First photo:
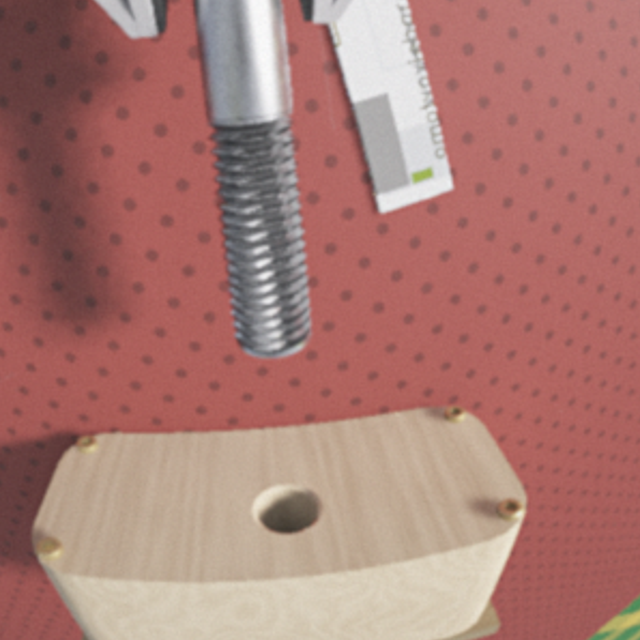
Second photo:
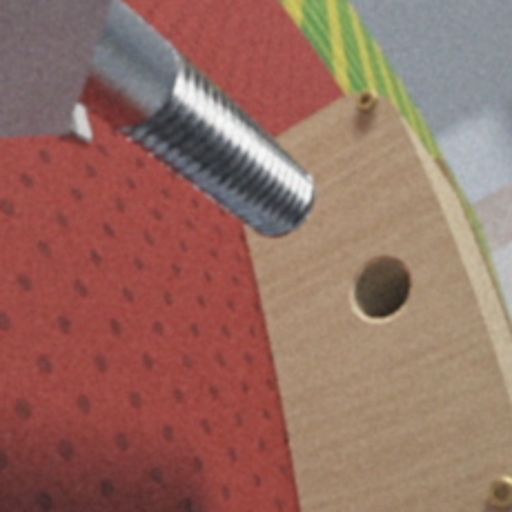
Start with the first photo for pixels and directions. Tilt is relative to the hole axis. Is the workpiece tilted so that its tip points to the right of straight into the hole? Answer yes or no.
yes
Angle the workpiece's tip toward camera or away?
toward
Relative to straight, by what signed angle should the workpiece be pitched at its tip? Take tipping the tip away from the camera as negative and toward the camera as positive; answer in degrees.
+2°
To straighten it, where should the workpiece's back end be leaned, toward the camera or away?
It should be leaned away from the camera.
